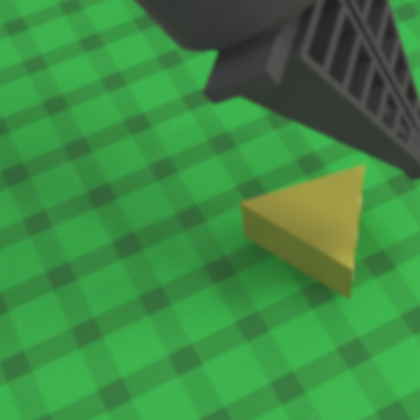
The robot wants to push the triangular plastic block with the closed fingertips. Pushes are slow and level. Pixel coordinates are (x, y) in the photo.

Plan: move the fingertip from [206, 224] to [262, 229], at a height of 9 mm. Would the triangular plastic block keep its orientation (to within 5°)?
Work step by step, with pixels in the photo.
In the photo, it goes mostly right.
The center of mass is at [318, 227]. Projected to the push's height, it's at [318, 233].
The push's line passes through the center of mass.
Pushing right, through the center of mass, slides it with almost no turn.
Answer: Yes
